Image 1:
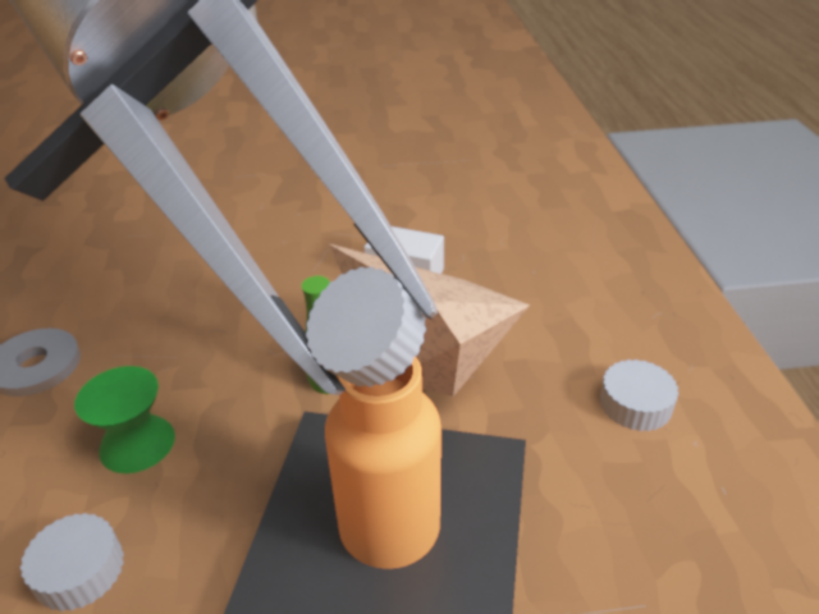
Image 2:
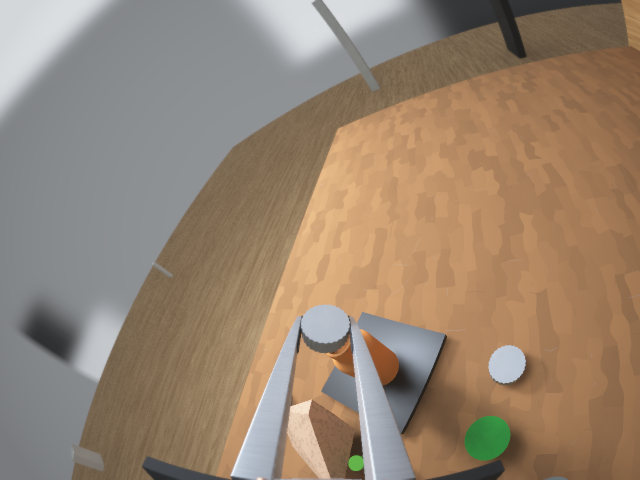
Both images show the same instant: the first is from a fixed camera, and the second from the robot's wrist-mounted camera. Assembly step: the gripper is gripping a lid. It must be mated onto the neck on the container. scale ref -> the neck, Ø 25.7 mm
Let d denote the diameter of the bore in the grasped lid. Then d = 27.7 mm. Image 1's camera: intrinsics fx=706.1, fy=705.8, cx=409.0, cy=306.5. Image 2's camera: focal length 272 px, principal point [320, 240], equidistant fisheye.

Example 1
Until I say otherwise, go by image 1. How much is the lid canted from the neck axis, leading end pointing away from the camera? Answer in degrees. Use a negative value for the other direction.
21

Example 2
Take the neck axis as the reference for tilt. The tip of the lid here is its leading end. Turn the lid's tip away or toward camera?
toward

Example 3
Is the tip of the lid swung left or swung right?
It's swung right.

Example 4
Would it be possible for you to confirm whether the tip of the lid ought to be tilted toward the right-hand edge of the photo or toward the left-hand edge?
It ought to be tilted toward the left-hand edge.

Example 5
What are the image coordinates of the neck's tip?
[378, 370]

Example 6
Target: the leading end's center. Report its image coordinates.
[376, 335]

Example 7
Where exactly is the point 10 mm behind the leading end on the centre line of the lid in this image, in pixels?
[358, 321]

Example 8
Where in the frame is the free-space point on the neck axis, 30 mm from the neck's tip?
[373, 293]

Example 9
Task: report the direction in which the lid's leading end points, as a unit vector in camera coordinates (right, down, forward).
[0.46, 0.40, 0.79]

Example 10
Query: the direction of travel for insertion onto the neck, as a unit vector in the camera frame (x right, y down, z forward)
[0.02, 0.77, 0.64]

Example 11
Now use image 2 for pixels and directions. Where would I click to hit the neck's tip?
[336, 340]

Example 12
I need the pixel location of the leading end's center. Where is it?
[325, 333]

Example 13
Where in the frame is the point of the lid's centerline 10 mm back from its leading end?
[325, 325]

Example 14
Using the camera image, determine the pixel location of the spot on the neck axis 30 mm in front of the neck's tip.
[312, 324]

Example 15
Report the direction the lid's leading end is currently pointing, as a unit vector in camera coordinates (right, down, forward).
[0.01, 0.81, 0.59]

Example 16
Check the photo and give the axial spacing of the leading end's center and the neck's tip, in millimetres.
15 mm

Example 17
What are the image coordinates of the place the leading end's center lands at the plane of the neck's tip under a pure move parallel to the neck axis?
[336, 340]

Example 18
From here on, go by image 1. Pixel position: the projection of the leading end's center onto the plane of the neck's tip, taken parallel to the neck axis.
[379, 370]
